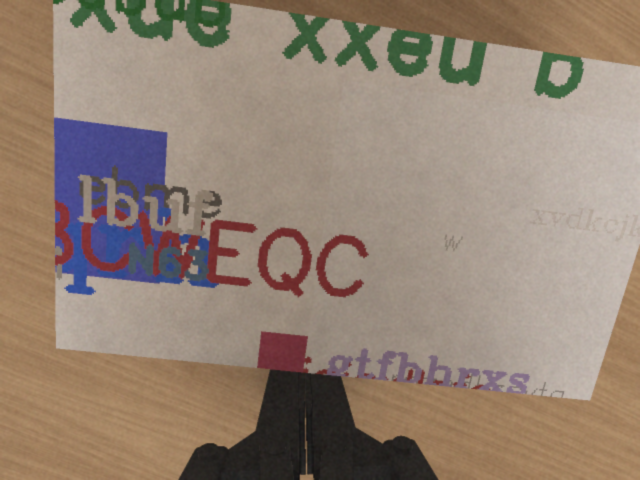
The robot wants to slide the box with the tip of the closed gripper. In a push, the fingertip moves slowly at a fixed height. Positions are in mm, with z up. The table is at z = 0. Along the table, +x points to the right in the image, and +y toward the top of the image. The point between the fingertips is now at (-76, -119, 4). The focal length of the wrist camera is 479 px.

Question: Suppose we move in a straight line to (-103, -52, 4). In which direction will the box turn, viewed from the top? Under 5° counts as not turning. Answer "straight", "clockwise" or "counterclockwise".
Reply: clockwise

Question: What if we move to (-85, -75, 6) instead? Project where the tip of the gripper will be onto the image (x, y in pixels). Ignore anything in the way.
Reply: (272, 264)

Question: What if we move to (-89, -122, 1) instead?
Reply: (262, 399)
